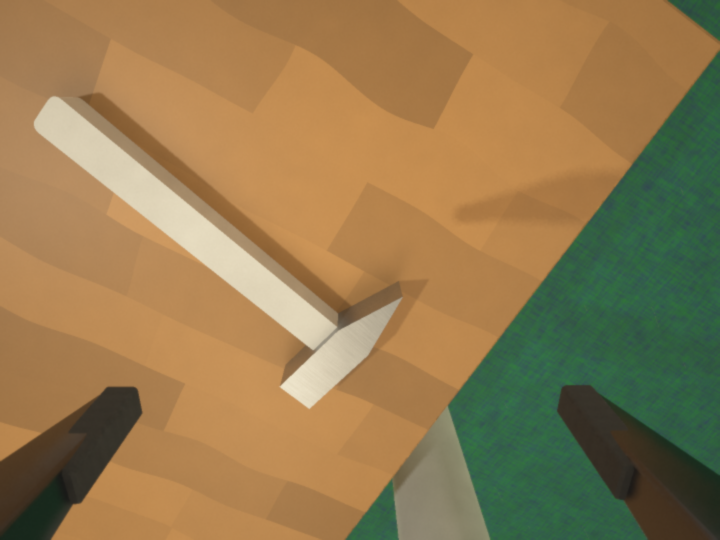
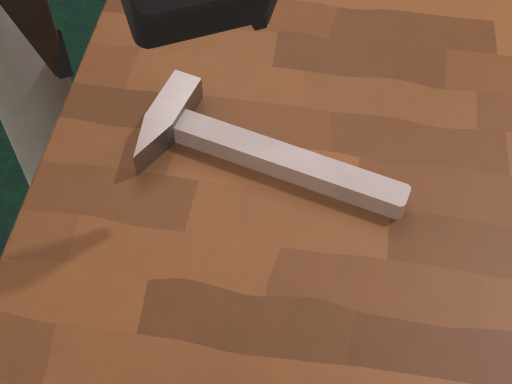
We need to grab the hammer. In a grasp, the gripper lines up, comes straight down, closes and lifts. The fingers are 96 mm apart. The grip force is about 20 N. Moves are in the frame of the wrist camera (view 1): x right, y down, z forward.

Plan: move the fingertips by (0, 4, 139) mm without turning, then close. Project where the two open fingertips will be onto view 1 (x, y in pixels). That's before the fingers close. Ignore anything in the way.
(269, 331) and (444, 331)

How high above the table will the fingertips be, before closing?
6 mm

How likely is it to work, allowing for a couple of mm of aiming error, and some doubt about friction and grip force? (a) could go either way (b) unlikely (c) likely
c

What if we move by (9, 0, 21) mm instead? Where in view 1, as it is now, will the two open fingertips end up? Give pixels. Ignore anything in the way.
(212, 377) and (556, 376)

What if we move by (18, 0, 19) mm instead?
(242, 378) and (591, 377)

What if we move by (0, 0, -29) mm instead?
(49, 454) and (638, 450)

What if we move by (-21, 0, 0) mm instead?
(50, 400) and (468, 398)
